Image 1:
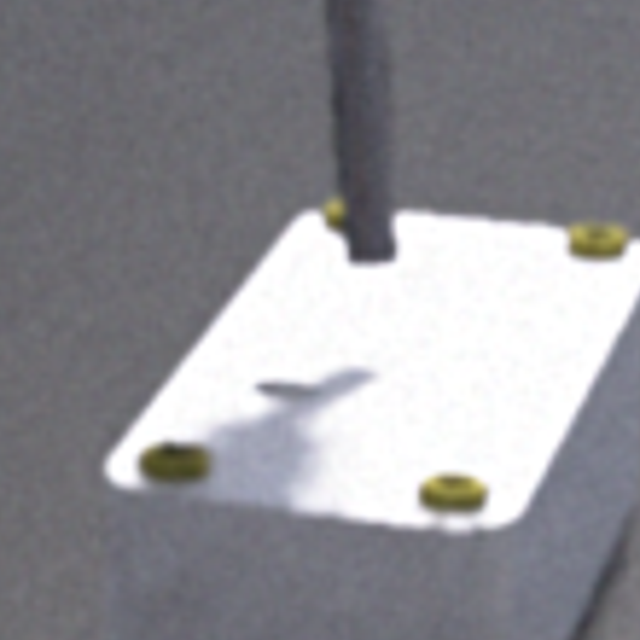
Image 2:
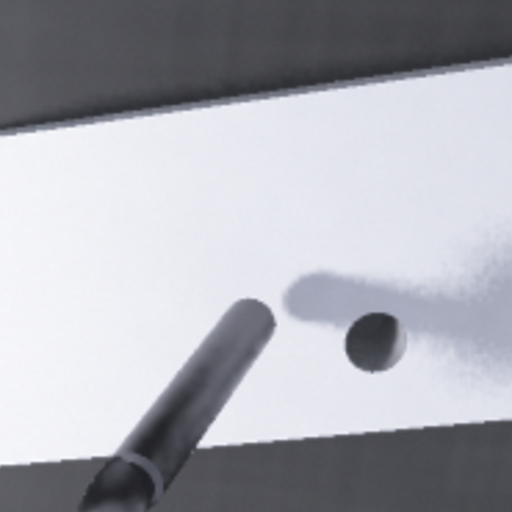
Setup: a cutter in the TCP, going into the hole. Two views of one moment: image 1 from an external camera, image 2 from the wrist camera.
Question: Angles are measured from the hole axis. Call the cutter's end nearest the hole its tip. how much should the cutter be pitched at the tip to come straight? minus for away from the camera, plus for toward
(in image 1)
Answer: -20°
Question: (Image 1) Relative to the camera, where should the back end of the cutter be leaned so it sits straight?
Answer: Toward the camera
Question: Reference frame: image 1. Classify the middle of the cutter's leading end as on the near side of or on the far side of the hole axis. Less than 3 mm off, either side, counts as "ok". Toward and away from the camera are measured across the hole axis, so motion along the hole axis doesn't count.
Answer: far side
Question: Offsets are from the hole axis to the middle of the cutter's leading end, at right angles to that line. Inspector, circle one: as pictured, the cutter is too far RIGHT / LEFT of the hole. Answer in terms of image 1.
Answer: Right
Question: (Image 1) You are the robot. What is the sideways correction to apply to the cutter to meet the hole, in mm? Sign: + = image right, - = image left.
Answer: -7.5 mm
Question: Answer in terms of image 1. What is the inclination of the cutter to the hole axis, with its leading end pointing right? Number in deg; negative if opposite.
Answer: 6
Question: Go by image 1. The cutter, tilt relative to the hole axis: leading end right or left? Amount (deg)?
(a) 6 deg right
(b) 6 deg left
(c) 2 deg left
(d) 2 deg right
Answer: a
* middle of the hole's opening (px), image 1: [282, 388]
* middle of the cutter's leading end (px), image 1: [372, 268]
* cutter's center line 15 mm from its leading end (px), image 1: [361, 100]
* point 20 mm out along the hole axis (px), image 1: [291, 169]
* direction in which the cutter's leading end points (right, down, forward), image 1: [0.07, 1.00, 0.01]
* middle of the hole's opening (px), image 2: [375, 342]
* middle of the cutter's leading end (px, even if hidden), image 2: [251, 321]
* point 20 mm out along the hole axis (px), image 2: [400, 387]
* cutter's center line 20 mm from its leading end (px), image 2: [187, 408]
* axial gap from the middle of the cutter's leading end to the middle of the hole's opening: 7.8 mm
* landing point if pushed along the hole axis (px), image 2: [249, 307]
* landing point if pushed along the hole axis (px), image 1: [369, 351]
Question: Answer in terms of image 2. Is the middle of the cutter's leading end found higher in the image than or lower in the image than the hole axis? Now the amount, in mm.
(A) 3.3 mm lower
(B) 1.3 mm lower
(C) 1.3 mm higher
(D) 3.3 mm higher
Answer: D
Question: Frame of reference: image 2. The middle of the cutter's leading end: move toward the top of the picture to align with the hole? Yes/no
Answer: no
